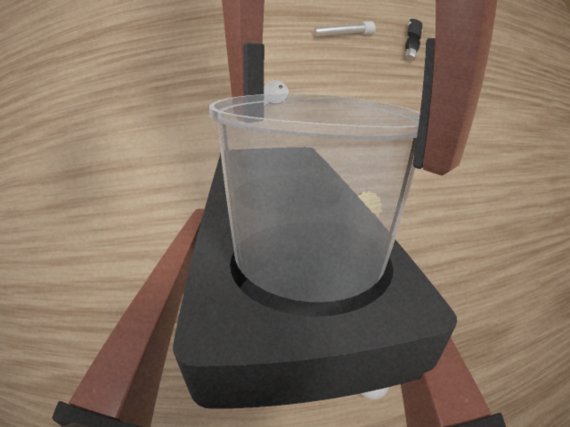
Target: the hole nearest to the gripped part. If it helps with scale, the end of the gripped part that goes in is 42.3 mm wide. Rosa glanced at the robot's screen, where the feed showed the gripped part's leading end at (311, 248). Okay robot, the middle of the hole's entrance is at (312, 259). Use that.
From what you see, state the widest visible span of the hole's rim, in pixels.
163
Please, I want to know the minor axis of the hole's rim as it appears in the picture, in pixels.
94
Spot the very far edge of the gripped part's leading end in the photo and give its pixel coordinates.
(313, 214)
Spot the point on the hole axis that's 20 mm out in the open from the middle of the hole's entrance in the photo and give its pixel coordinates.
(315, 193)
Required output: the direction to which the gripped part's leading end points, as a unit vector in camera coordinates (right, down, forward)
[-0.02, 0.89, 0.45]
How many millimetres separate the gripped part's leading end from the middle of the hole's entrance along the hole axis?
3.5 mm
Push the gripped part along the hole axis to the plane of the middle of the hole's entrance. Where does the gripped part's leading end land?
(310, 259)
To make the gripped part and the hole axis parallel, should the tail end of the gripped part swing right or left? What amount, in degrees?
2° left
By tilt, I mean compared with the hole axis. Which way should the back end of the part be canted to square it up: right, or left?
It should be canted left.
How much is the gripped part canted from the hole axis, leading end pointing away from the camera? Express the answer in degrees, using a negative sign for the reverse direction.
2
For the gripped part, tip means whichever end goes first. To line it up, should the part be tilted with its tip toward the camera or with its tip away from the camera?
Tilt it 2° with its tip toward the camera.
